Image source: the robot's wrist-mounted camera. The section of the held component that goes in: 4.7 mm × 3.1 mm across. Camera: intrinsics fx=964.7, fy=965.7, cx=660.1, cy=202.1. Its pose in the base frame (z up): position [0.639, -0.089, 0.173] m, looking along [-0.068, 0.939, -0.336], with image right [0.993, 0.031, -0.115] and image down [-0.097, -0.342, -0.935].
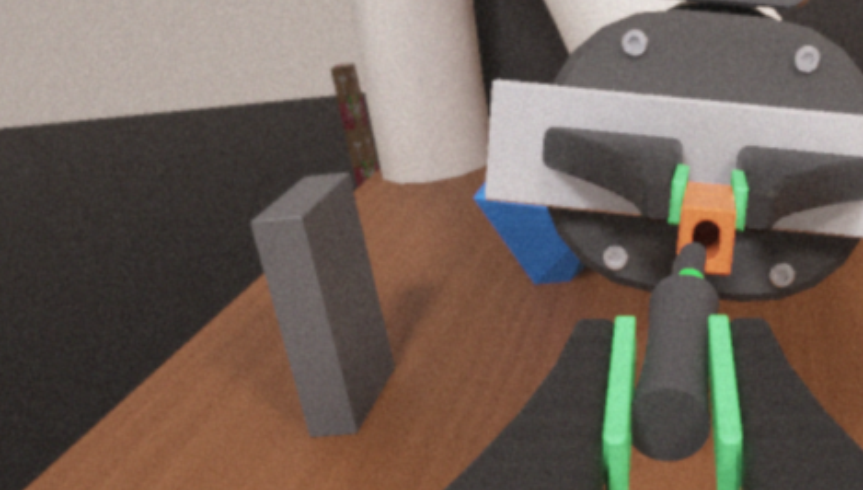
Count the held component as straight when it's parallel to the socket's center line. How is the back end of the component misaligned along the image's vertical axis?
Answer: Tilted down
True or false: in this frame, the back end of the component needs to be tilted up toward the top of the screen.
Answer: True
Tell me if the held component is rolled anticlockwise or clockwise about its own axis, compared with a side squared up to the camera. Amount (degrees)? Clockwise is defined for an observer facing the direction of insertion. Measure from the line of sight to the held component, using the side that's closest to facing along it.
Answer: 20 degrees clockwise
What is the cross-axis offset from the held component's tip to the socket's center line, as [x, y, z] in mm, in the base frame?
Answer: [1.7, 0.0, 0.1]
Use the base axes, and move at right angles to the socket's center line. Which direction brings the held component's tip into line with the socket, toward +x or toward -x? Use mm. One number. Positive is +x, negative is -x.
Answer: 1.7
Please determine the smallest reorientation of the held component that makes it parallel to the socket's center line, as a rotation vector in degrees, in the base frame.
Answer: [-15, 1, 4]
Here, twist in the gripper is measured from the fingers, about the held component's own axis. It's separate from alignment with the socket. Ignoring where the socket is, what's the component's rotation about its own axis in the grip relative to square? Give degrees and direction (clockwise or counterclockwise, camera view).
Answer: 27° clockwise
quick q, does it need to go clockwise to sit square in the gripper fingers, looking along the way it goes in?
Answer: no
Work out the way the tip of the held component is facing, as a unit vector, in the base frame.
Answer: [0.07, 1.00, 0.07]
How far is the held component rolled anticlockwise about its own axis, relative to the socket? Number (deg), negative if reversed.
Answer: -22
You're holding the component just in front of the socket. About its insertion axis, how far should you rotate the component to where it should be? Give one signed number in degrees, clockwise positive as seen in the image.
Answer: -22°
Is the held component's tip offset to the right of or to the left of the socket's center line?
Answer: Left
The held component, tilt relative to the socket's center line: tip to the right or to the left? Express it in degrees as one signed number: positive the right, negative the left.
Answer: 2
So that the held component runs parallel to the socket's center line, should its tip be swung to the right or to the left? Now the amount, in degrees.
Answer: 2 degrees left
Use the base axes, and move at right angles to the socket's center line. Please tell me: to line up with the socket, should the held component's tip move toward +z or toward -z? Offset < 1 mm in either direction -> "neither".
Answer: neither
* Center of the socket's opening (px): (705, 241)
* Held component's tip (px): (690, 258)
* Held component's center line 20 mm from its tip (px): (677, 355)
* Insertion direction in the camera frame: [0.05, -0.15, 0.99]
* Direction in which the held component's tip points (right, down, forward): [0.09, -0.41, 0.91]
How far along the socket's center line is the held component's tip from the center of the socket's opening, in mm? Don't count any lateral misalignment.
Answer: Unclear when looking along the axis: about 0 to 12 mm. A side view would help.
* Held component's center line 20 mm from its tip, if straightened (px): (685, 303)
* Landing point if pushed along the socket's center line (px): (691, 242)
